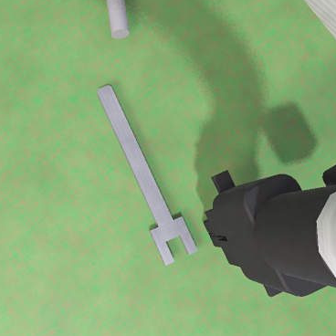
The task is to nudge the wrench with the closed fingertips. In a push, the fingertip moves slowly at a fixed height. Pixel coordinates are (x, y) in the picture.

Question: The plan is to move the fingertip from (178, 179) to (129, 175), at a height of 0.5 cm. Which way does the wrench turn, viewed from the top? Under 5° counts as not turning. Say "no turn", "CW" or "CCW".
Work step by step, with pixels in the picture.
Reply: In the picture, it goes mostly left.
The center of mass is at (144, 178).
The push's line passes through the center of mass.
Pushing left, through the center of mass, slides it with almost no turn.
Answer: no turn
